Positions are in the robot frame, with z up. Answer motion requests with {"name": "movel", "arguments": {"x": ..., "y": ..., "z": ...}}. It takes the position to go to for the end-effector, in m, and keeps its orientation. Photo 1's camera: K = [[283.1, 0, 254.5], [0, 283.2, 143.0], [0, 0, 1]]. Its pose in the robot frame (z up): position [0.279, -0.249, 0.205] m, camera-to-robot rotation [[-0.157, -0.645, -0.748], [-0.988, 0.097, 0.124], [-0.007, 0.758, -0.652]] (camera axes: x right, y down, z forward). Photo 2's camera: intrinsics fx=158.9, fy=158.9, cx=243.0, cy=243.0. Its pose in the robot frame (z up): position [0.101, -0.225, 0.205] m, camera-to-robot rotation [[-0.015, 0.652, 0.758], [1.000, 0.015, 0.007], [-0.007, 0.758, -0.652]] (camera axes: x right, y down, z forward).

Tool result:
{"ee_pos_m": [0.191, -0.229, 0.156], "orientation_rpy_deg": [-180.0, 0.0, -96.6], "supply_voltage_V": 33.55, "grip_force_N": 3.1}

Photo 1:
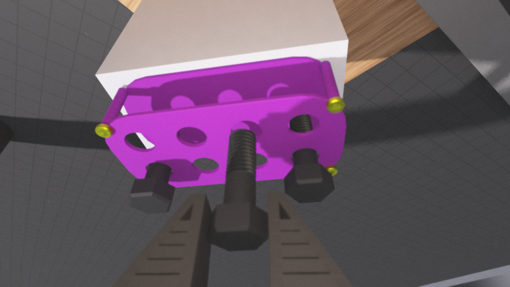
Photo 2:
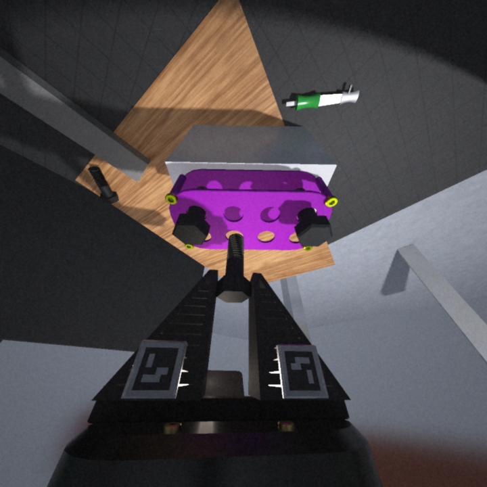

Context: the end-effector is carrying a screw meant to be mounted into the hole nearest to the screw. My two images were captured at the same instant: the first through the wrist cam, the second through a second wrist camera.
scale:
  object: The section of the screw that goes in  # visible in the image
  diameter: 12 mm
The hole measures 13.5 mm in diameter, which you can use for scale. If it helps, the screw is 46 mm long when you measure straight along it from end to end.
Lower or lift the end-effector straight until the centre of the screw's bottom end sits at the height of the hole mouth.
{"name": "movel", "arguments": {"x": 0.191, "y": -0.229, "z": 0.154}}
